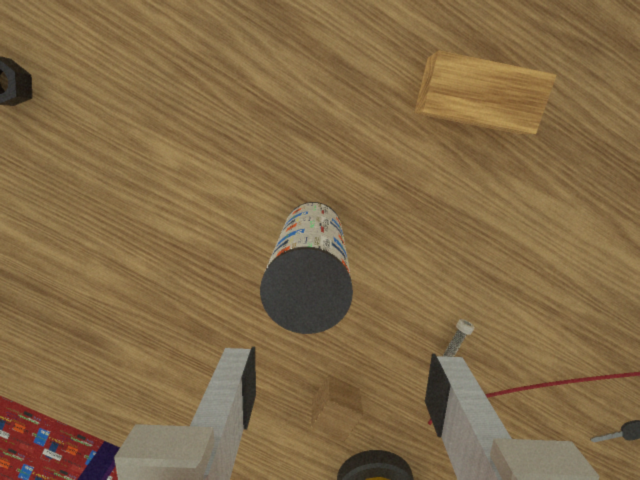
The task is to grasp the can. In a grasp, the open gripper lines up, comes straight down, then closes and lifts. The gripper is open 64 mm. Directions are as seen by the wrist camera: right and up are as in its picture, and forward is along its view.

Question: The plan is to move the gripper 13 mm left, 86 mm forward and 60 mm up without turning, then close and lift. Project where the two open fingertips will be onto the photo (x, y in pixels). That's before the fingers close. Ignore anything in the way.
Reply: (259, 221) and (363, 225)

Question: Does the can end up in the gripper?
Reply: No.
